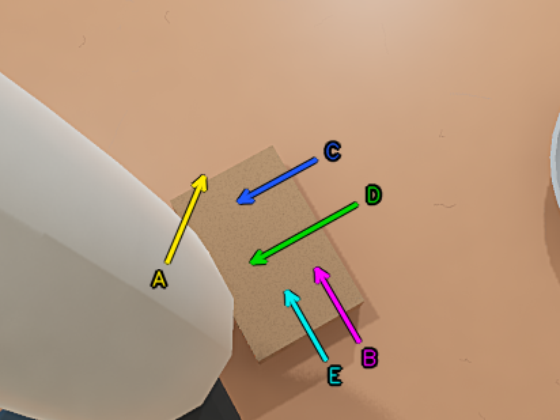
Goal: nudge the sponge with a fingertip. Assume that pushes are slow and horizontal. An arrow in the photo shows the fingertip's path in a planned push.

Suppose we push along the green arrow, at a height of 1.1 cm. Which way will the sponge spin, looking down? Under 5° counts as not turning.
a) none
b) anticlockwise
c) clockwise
a
